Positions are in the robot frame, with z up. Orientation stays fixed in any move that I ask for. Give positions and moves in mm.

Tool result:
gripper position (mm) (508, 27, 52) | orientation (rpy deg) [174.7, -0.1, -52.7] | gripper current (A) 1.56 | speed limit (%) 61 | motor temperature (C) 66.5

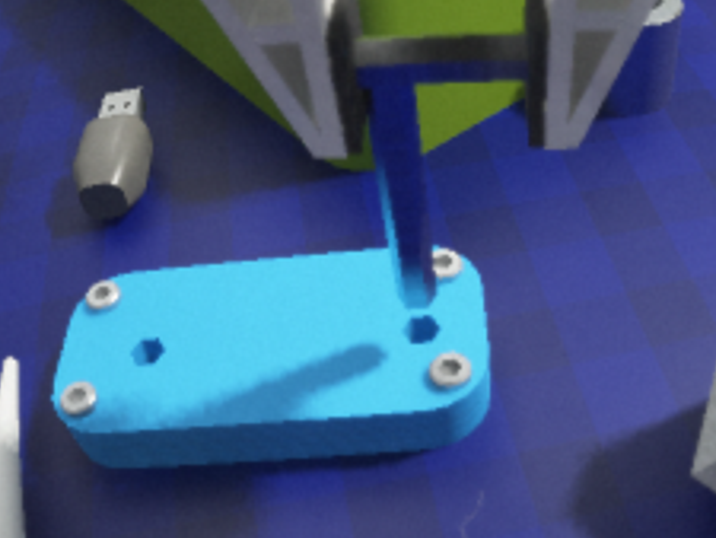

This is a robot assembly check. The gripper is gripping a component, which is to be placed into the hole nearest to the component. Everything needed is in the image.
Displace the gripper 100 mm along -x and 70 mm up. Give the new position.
(408, 27, 122)
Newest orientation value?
[174.7, -0.1, -52.7]
